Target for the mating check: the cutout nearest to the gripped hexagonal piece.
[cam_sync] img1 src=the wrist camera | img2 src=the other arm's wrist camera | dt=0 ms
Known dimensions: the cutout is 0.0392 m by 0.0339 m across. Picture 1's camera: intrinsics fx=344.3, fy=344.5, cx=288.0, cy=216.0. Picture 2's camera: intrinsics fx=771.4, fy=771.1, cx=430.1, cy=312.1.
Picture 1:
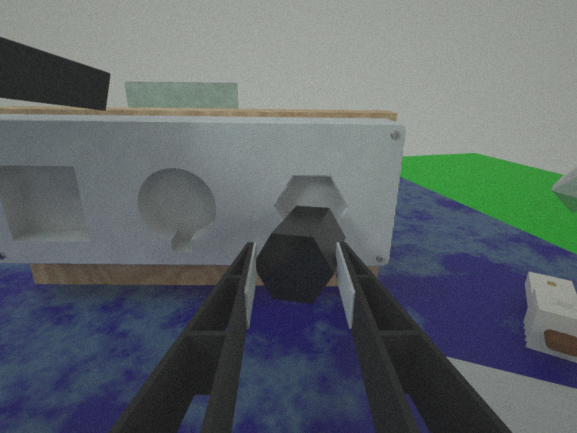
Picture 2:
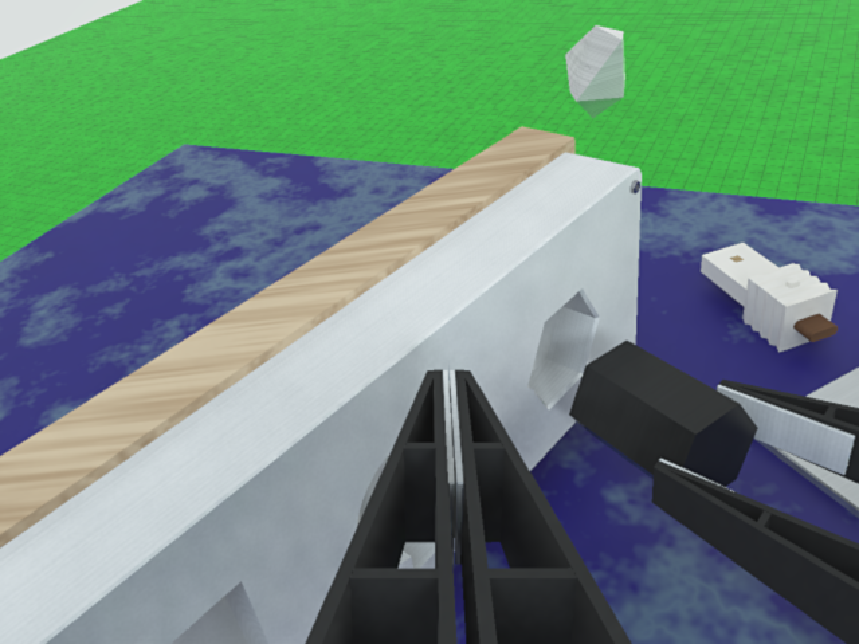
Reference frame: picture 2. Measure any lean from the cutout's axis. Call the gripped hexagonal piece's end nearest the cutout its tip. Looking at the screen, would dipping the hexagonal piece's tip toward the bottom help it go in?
Yes
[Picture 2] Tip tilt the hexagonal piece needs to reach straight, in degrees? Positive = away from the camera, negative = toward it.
-13°
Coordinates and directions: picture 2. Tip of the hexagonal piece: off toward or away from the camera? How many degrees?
Away, 13°
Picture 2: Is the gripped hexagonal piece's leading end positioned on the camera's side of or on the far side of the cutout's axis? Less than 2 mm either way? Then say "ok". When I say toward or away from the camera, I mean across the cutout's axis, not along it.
Far side
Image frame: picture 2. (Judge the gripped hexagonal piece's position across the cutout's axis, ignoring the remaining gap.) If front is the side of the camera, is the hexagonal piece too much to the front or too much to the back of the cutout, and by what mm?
Too much to the back, 6.2 mm.
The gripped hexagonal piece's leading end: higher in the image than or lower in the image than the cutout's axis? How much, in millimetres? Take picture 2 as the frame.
Lower, 6.1 mm
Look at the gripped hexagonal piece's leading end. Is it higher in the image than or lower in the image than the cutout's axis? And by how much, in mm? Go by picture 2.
Lower, 6.1 mm
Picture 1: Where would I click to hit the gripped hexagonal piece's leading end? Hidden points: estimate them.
[312, 234]
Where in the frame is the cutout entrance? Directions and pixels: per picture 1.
[310, 207]
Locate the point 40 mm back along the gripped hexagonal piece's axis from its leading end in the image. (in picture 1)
[293, 267]
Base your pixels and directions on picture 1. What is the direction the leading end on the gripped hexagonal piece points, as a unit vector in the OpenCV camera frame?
[0.26, -0.29, 0.92]
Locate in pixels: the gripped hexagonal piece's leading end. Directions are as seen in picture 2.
[609, 388]
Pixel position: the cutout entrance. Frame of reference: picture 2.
[565, 350]
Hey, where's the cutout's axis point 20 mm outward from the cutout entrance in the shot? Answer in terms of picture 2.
[621, 372]
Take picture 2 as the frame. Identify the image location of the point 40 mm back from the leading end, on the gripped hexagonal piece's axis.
[712, 455]
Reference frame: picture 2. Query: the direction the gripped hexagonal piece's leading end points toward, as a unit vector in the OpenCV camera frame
[-0.54, -0.38, 0.75]
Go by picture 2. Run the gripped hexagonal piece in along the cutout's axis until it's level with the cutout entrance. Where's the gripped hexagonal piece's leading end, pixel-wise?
[566, 370]
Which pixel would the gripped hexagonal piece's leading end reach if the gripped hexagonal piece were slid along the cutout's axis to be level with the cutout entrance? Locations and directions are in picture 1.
[310, 222]
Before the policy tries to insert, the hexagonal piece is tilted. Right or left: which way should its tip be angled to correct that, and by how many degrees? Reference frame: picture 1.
Left, 14 degrees
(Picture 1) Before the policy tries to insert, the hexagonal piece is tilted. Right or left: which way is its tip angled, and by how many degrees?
Right, 14 degrees
